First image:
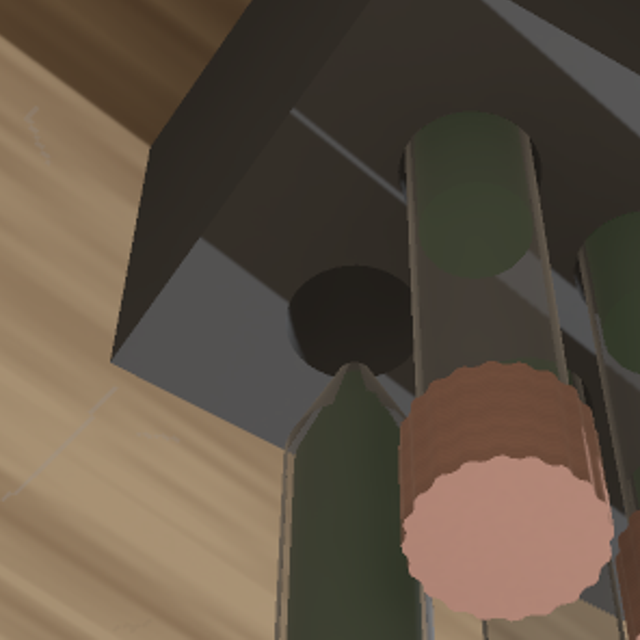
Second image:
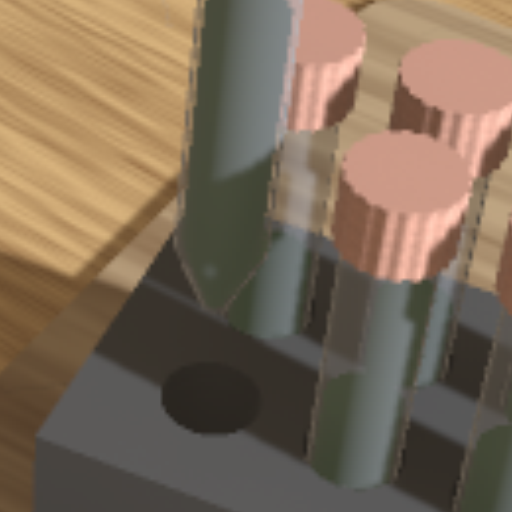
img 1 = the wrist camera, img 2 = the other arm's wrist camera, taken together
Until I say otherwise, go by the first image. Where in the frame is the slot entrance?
x=354, y=323

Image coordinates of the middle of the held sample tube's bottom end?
x=354, y=375

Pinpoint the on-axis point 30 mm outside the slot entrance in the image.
x=354, y=569

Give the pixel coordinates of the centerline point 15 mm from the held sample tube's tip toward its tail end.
x=354, y=502

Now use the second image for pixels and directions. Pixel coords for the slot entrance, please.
x=211, y=398

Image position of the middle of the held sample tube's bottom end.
x=214, y=306

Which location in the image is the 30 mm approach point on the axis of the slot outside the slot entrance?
x=233, y=215

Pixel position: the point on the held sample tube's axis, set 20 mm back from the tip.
x=228, y=179

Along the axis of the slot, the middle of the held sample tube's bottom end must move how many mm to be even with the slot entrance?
12.1 mm

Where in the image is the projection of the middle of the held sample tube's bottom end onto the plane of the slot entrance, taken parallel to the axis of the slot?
x=206, y=376

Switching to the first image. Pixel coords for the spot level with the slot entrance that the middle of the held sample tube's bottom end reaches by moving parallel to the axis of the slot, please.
x=354, y=288

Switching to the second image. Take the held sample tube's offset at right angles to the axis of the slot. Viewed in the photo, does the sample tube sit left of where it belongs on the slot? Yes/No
Yes

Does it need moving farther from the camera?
No.

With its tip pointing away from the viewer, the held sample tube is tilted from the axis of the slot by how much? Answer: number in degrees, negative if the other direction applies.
0
